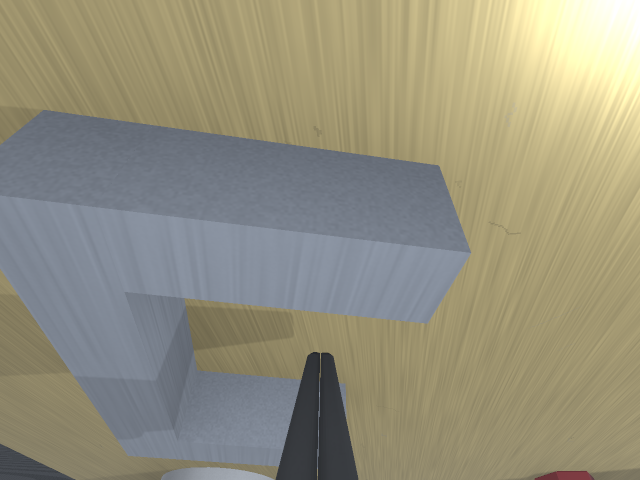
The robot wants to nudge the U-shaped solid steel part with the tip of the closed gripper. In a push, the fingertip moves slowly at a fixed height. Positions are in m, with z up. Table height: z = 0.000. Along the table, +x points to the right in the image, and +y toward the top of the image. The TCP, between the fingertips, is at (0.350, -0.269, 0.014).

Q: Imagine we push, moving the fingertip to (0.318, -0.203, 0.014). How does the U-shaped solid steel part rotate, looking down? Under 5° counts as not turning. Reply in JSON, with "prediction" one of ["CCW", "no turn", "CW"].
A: {"prediction": "CCW"}
